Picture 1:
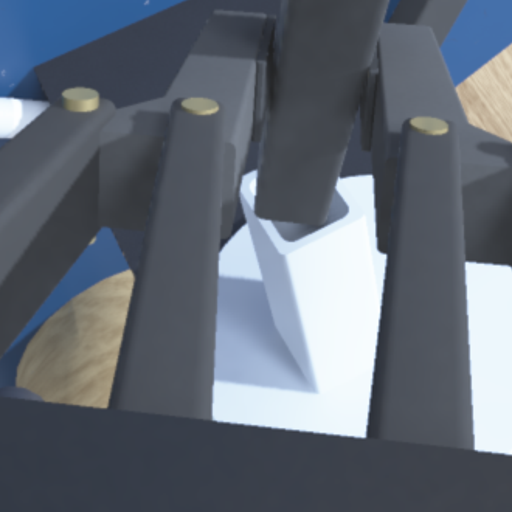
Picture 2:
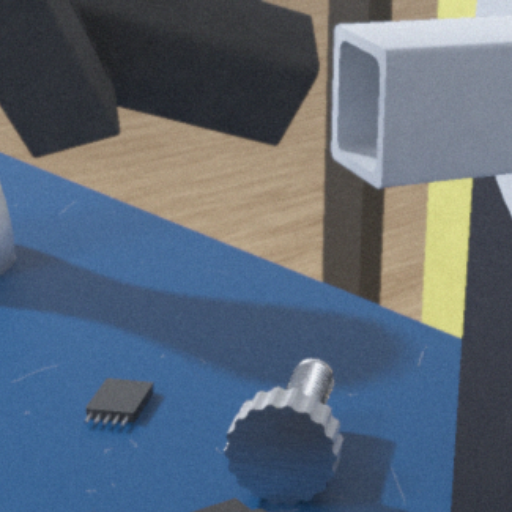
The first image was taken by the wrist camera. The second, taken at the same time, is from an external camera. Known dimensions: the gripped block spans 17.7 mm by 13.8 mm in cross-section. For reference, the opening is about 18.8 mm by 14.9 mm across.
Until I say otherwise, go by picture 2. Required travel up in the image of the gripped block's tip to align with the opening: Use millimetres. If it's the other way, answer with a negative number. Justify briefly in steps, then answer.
Tip at (292, 81), opening at (357, 106)
Gap along the axis ≈ 12.3 mm
Pushed straight in, it lands at (364, 76)
Its miss has a component of 29.2 px up in the image
Scale that way ≈ 6.38 px/mm
Offset = 29.2 / 6.38 = 4.6 mm
Answer: -4.6
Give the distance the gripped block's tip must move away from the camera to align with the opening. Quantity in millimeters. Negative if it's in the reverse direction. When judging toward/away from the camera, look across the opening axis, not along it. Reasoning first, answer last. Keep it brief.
Picture 2: tip at (292, 81), opening at (357, 106)
Picture 1: tip at (292, 180), opening at (298, 197)
Let g be the gap along the axis, d the offset away from picture 2's camera, and s the offset downward in picture 2
s ≈ -4.6 mm
In picture 2 it looks 9.6 mm out along the axis: 0.91 g + 0.42 d = 9.6
In picture 1 it looks -0.5 mm across the axis (right is positive): 0.83 d - 0.55 s = -0.5
Solving: g = 12.2 mm, d = -3.7 mm
Answer: 3.7
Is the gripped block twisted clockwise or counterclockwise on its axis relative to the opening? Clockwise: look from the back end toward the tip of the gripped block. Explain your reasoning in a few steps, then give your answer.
Across its tip, its midline runs from (270, 120) to (316, 40)
Matched to the opening, that would run from (276, 135) to (309, 26)
So it's rolled about 30° clockwise
Answer: Clockwise
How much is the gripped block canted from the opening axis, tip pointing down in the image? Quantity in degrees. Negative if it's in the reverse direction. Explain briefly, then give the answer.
Tip at (292, 81)
30 mm back along its center line: (102, 28)
If it were straight, that would be at (101, 94)
The difference has a component of 66.1 px up in the image
At about 7.06 px/mm, that's 66.1 / 7.06 = 9.4 mm
Its back end leans asin(9.4 / 30) = 18° that way, so its tip points down in the image
Answer: 18
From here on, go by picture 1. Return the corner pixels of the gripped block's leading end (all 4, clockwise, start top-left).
(259, 136), (330, 144), (326, 226), (252, 218)
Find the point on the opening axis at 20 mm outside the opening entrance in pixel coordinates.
(284, 131)
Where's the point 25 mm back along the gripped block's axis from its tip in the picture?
(306, 113)
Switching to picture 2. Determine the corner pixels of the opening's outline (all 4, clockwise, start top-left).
(339, 37), (380, 59), (376, 175), (336, 149)
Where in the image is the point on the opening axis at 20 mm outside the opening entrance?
(240, 115)
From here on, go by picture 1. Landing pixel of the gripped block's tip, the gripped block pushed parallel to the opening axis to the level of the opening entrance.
(301, 220)
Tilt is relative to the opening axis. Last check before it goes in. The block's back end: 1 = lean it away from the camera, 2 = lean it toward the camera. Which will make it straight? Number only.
1
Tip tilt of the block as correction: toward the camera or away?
As correction, the tip should be tilted 14° toward the camera.
